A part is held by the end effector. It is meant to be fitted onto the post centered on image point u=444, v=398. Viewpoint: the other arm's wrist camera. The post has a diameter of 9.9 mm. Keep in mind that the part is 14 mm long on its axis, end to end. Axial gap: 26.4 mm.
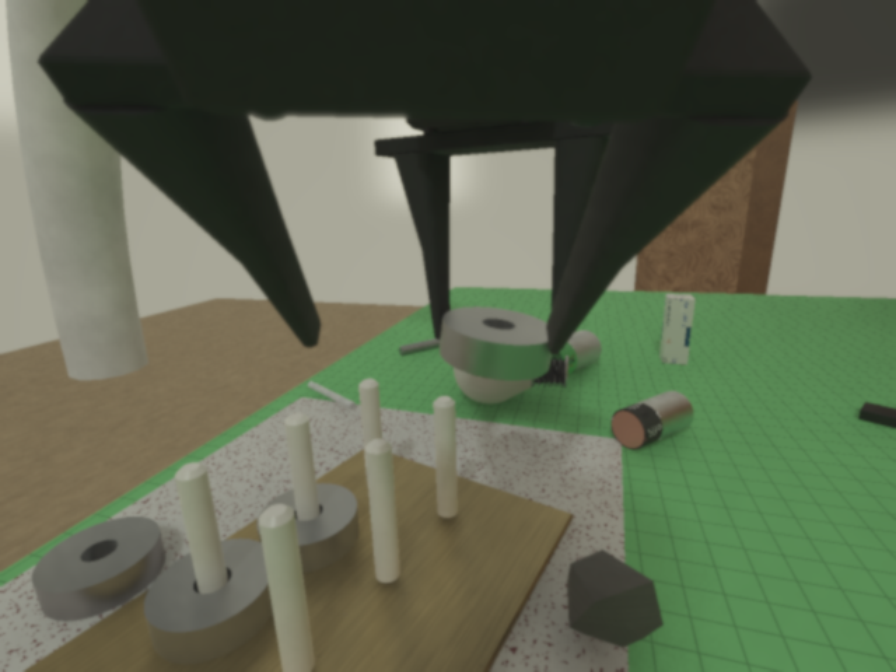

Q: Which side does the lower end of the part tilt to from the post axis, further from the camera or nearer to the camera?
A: further
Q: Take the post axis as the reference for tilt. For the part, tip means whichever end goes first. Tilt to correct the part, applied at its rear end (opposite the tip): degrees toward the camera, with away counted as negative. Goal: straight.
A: -4°
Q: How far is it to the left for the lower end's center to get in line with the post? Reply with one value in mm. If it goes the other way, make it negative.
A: 21
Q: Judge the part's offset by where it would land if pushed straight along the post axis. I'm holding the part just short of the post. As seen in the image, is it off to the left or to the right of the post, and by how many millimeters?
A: To the right, 21 mm
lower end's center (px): [493, 356]
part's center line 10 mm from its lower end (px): [497, 333]
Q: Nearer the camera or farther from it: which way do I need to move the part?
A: Farther from it.
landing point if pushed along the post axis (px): [493, 417]
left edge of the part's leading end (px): [439, 350]
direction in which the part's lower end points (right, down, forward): [-0.11, 0.94, 0.33]
